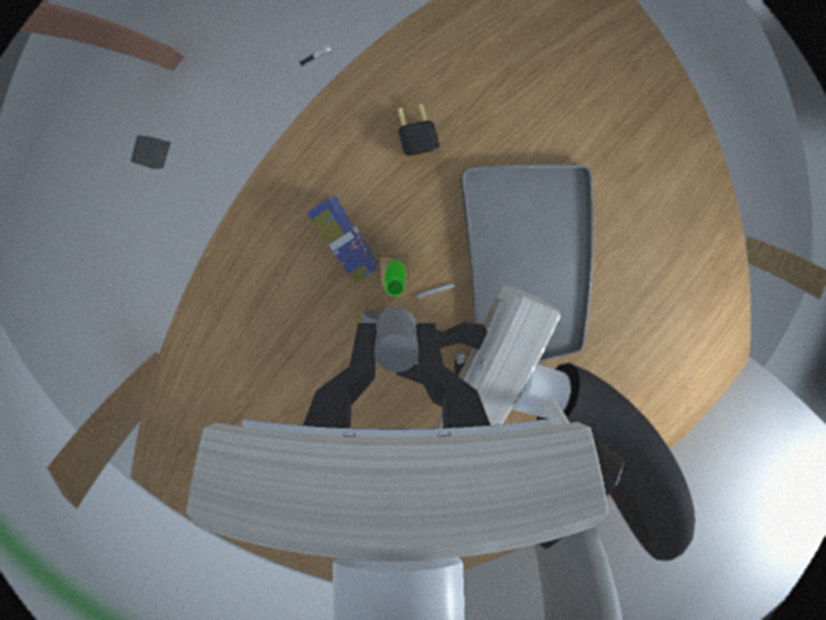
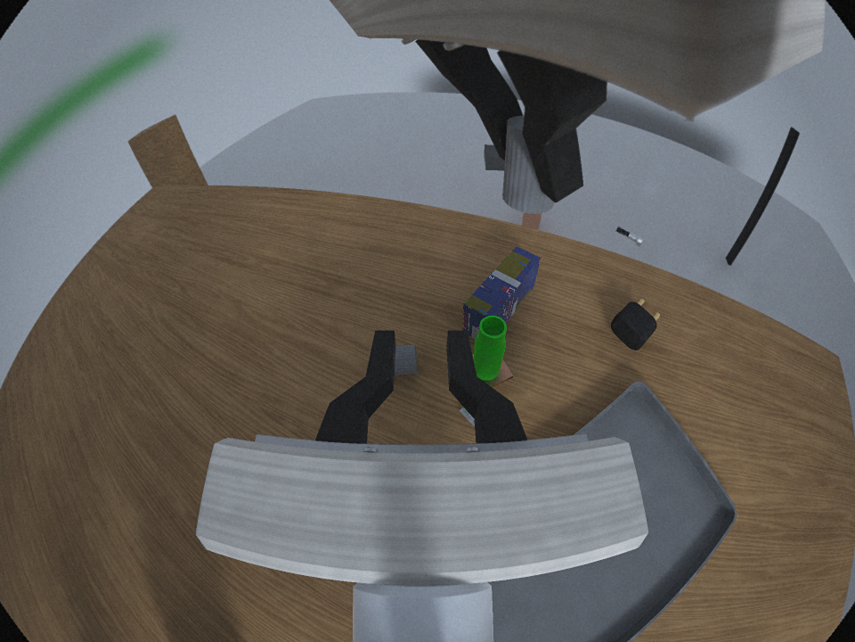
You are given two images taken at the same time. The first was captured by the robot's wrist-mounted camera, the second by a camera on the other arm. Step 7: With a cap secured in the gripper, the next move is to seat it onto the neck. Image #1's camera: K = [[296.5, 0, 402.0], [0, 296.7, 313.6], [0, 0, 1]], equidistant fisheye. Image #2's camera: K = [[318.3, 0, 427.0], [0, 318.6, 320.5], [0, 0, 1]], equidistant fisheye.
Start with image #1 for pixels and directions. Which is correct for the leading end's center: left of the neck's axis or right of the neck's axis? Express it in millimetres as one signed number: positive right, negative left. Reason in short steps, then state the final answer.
Leading end at x=396, y=323, neck at x=394, y=287
Gap along the axis ≈ 83.8 mm
Pushed straight on, it lands at x=396, y=278
Its miss has a component of 1.8 px right
Scale that way ≈ 1.22 px/mm
Offset = 1.8 / 1.22 = 1.5 mm
So: 1.5
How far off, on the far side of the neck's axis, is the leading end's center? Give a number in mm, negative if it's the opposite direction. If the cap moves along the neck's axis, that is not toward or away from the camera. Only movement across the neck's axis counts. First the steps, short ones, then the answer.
Image #1: leading end at x=396, y=323, neck at x=394, y=287
Image #2: leading end at x=528, y=199, neck at x=493, y=326
Let g be the gap along the axis, d the offset away from image #1's camera, and s the offset to the right in image #1
s ≈ 1.5 mm
In image #1 it looks 19.9 mm out along the axis: 0.33 g + 0.95 d - 0.01 s = 19.9
In image #2 it looks 51.2 mm out along the axis: 0.58 g - 0.44 d - 0.68 s = 51.2
Solving: g = 83.8 mm, d = -8.2 mm
So: -8.2
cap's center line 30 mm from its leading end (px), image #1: x=396, y=352
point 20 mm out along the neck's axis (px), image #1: x=394, y=296
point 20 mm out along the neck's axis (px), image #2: x=496, y=304
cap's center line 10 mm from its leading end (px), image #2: x=531, y=177
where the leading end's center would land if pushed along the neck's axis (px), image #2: x=506, y=324
